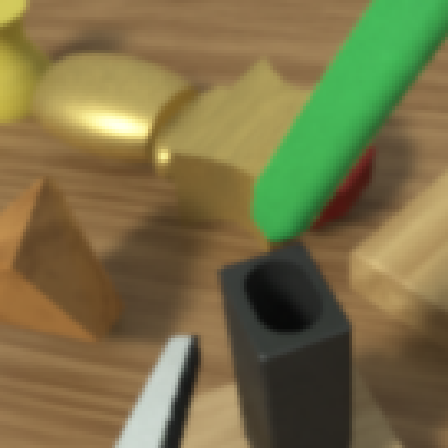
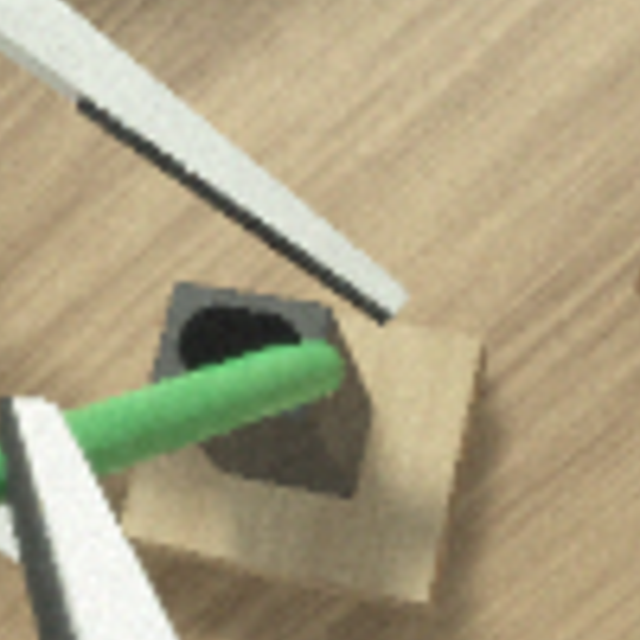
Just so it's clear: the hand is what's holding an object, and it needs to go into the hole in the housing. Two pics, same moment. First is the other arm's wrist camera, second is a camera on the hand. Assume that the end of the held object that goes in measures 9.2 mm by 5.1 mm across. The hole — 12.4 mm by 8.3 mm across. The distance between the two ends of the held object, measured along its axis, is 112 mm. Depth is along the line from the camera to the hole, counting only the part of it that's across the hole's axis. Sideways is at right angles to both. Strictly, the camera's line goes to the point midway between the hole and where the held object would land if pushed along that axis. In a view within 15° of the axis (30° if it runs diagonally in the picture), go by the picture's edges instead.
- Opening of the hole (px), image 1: [282, 295]
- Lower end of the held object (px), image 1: [268, 225]
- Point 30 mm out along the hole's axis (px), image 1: [266, 95]
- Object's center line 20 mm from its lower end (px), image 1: [343, 113]
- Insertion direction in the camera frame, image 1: [0.01, 0.66, 0.75]
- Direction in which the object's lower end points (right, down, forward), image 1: [-0.47, 0.58, 0.66]
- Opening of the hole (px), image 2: [238, 347]
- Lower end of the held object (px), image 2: [314, 365]
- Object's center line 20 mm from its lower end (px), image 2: [217, 398]
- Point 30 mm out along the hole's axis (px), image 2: [176, 249]
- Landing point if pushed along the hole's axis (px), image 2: [319, 376]
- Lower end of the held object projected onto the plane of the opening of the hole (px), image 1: [270, 247]

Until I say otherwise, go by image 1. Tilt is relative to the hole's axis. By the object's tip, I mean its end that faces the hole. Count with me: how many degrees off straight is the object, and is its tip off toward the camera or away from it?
4 degrees, away from the camera.

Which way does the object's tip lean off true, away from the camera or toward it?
Away

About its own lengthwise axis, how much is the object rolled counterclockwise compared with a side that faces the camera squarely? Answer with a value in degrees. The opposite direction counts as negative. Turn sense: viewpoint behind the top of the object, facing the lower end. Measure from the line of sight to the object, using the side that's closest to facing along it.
-29

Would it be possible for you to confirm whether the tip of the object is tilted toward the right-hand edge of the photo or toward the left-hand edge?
It is tilted toward the left-hand edge.

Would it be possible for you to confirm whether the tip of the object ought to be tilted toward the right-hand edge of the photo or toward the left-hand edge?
It ought to be tilted toward the right-hand edge.

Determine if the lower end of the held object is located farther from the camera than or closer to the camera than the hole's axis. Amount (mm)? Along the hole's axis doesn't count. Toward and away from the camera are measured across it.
8.4 mm farther

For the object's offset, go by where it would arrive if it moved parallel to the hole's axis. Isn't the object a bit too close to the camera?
No

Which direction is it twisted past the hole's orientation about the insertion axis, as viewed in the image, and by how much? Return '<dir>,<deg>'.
counterclockwise,17

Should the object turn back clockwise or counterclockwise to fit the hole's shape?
clockwise

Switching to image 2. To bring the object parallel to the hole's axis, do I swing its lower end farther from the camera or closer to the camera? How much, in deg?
13° closer

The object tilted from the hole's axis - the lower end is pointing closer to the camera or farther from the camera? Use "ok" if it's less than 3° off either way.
Farther
